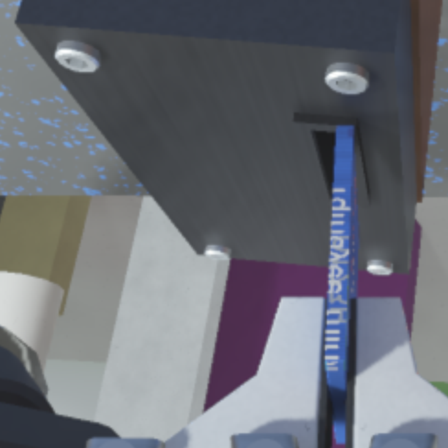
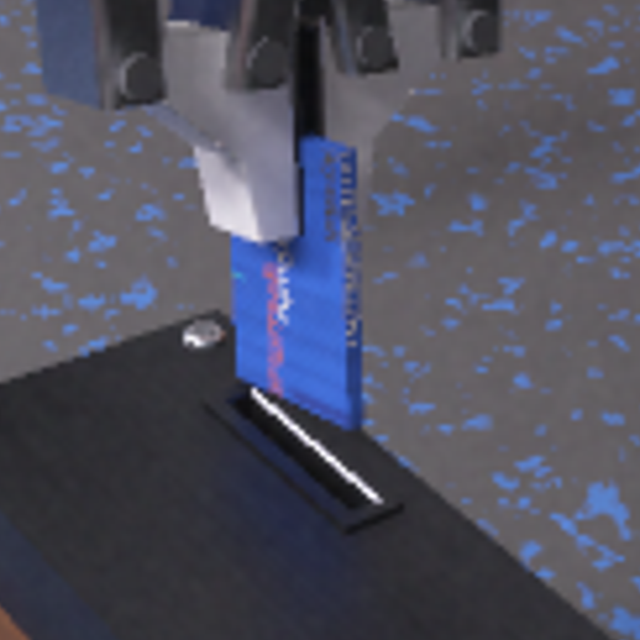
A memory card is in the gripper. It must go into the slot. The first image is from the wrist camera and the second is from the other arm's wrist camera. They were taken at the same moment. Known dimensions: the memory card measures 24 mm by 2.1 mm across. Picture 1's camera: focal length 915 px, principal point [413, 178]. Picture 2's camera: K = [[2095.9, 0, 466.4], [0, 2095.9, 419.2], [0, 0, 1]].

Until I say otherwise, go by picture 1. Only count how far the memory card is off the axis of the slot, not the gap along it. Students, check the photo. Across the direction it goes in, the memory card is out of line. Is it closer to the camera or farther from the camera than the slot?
Closer

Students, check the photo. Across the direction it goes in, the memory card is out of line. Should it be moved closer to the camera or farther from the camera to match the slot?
Farther

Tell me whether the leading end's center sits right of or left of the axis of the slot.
Right

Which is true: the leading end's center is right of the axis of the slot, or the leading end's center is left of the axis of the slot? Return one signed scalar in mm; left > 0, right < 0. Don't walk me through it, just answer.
-2

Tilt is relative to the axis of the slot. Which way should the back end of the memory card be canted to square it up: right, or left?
It should be canted left.

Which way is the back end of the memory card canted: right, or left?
It's canted right.

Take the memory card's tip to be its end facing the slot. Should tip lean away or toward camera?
toward

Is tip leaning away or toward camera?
away
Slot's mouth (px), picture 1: [335, 169]
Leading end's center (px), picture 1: [348, 181]
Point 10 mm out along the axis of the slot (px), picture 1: [326, 236]
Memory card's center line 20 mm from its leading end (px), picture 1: [343, 313]
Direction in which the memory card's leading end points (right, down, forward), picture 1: [-0.01, -0.80, 0.59]
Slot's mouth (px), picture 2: [299, 448]
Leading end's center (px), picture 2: [298, 401]
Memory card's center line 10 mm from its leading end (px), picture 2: [295, 319]
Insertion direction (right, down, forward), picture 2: [-0.06, 0.82, 0.58]
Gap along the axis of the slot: 3 mm
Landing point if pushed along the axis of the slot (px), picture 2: [298, 423]
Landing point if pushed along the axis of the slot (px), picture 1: [351, 159]
